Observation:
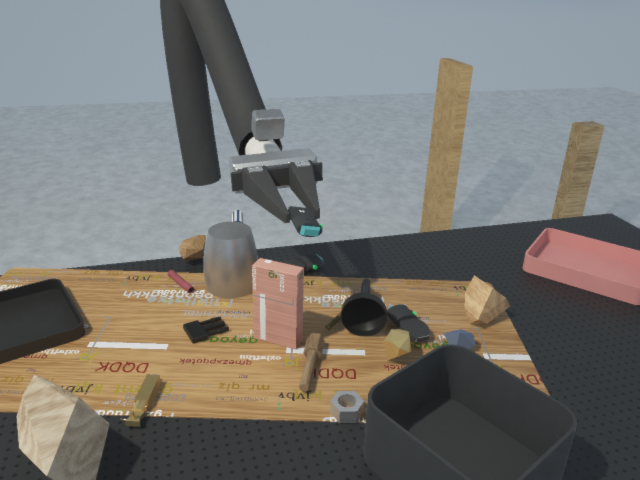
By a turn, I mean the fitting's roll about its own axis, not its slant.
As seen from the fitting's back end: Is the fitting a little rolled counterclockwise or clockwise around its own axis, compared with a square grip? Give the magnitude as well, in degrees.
14° counterclockwise
